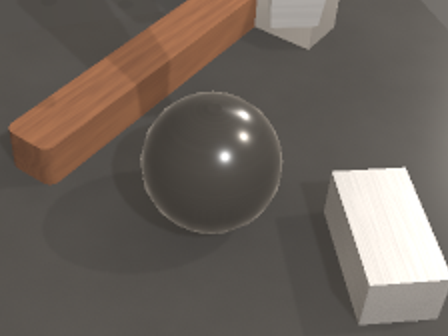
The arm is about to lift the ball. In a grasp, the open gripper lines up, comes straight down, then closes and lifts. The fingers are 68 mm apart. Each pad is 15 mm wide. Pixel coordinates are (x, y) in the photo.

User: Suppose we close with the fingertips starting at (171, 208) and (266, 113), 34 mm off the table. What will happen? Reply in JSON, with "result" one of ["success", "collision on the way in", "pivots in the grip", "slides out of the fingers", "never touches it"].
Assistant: {"result": "success"}
